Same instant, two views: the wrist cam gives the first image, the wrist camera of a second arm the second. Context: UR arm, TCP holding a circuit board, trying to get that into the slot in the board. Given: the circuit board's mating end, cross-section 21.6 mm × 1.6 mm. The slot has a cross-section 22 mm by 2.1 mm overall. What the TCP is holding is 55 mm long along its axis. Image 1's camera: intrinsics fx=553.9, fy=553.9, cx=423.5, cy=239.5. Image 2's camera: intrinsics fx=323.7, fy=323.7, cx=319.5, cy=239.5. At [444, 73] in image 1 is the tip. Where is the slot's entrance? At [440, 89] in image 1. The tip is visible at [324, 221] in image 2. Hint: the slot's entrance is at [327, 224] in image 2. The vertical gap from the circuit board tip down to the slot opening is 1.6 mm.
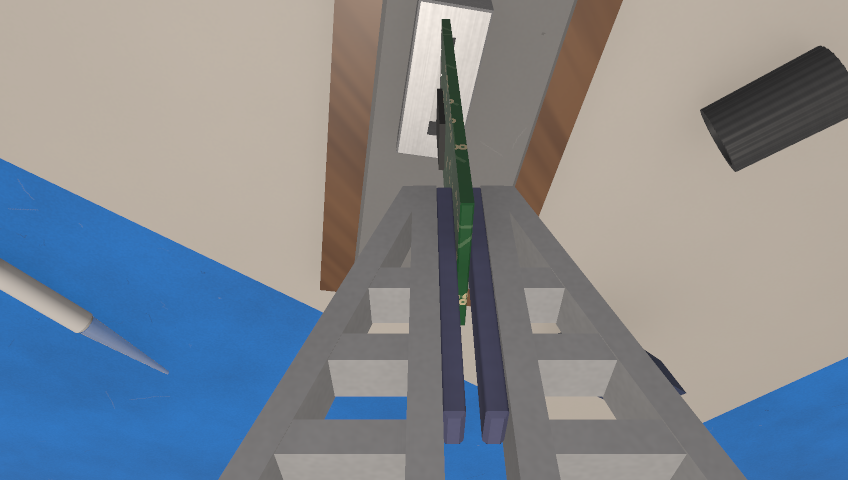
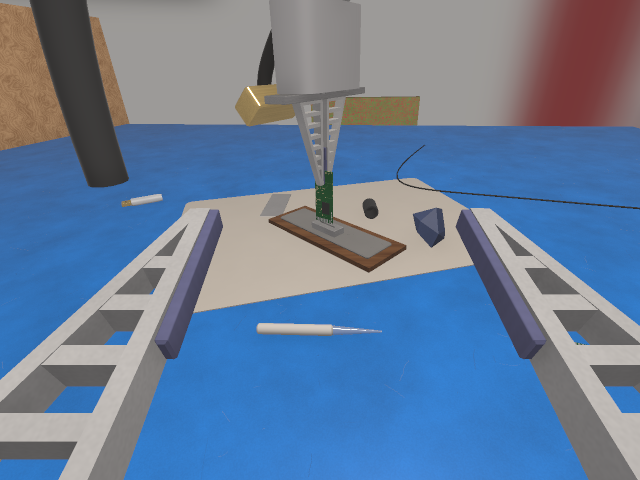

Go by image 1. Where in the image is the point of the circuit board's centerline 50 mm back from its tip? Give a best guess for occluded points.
[460, 244]
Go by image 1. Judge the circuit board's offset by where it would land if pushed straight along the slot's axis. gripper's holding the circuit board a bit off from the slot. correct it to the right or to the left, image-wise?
to the left
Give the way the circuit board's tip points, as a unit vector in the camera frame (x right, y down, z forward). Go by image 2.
[0.02, 0.89, 0.46]
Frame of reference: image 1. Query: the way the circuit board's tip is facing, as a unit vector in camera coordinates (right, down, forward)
[-0.02, -0.67, 0.74]
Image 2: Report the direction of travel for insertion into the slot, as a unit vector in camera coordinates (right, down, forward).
[0.03, 0.88, 0.47]
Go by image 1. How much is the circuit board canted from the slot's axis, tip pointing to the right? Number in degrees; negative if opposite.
-0.9
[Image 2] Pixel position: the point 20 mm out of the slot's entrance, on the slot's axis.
[326, 206]
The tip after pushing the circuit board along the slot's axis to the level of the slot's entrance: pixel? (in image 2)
[324, 223]
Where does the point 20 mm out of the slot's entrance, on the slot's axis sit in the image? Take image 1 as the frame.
[442, 141]
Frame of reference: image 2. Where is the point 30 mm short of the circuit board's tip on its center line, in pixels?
[324, 194]
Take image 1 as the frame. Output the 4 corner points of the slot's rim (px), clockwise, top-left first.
[445, 36], [456, 37], [436, 135], [426, 134]
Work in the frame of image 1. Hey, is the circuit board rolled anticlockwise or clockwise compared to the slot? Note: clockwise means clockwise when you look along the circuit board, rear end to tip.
Anticlockwise
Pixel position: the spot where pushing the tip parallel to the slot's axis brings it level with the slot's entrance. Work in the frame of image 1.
[444, 69]
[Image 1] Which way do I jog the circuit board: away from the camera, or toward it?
away
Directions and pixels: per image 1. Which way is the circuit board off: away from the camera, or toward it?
toward
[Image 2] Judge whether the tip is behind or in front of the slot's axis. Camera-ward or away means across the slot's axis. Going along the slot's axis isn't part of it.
Behind
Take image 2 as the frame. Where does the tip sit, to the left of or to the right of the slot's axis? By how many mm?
Left, 3 mm
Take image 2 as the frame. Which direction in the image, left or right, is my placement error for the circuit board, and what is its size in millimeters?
Left, 3 mm
